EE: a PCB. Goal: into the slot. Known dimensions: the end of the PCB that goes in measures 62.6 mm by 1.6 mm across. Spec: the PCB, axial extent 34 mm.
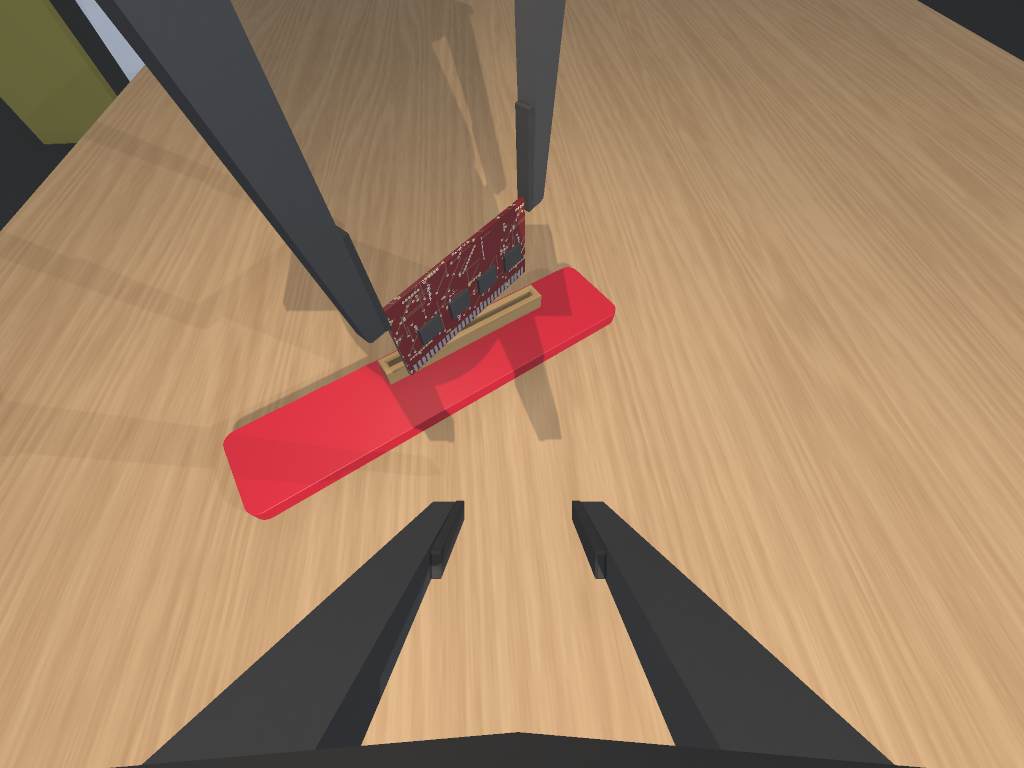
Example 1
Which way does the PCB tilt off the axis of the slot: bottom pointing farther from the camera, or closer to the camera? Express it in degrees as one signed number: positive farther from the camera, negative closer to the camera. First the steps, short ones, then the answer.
If it were straight, the PCB would be seen about 41° from end-on
It's seen about 39° from end-on
Its tail end leans 41 - 39 = 2° closer to the camera, so its bottom points farther from the camera
So: 2

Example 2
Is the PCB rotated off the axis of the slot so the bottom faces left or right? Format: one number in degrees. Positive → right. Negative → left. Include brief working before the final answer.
Bottom at (471, 319)
30 mm back along its center line: (459, 258)
If it were straight, that would be at (463, 255)
The difference has a component of 4.0 px left
At about 3.2 px/mm, that's 4.0 / 3.2 = 1.2 mm
Its tail end leans asin(1.2 / 30) = 2° that way, so its bottom points right
So: 2

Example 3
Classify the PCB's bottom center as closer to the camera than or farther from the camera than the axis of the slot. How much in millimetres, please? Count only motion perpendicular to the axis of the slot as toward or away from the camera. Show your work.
Bottom at (471, 319), slot at (464, 325)
Gap along the axis ≈ 4.1 mm
Pushed straight in, it lands at (472, 326)
Its miss has a component of 1.4 px closer to the camera
Scale that way ≈ 2.0 px/mm
Offset = 1.4 / 2.0 = 0.7 mm
So: closer, 0.7 mm

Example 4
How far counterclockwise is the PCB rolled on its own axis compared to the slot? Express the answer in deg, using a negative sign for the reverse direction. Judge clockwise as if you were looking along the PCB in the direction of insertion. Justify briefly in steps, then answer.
Across its bottom, its midline runs from (412, 372) to (522, 272)
Matched to the slot, that would run from (398, 358) to (536, 283)
So it's rolled about 16° counterclockwise
So: 16

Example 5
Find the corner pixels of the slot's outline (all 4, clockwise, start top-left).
(387, 361), (528, 290), (532, 294), (390, 365)

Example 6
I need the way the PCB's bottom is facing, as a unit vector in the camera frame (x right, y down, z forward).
[0.02, 0.50, 0.86]

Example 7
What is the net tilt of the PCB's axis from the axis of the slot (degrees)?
3°
